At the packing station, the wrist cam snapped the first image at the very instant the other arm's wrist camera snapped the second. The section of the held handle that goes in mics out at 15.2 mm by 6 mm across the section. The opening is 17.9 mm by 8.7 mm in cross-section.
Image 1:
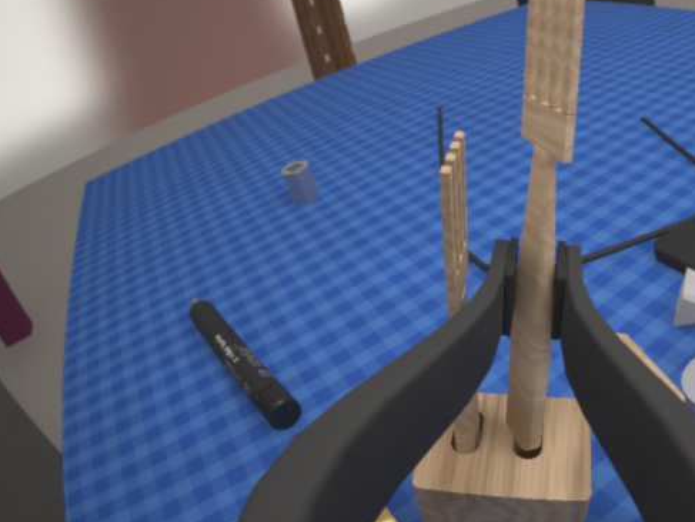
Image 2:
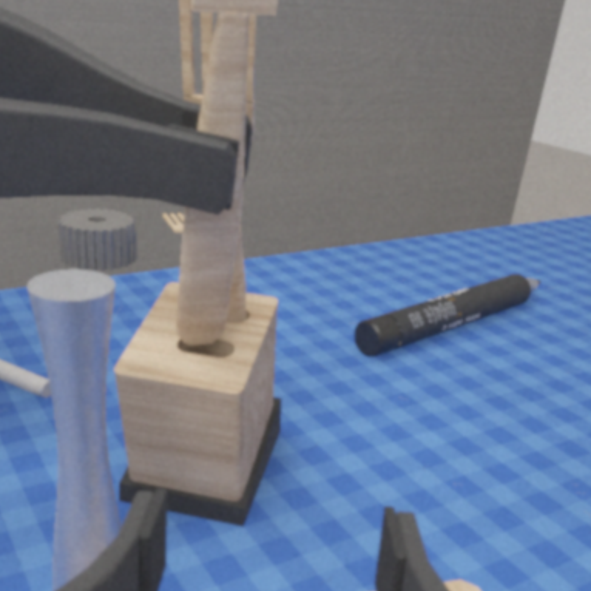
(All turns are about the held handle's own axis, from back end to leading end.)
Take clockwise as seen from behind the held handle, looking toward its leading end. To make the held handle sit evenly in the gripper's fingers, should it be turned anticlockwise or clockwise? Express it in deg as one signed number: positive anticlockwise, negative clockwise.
-31.5
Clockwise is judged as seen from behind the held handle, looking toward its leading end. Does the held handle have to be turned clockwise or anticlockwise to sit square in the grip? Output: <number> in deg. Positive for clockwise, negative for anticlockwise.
31.5
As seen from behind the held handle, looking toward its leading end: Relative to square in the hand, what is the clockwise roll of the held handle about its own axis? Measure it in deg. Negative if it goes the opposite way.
-31.5
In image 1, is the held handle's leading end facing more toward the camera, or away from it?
away
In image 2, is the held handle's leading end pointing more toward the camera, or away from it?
away
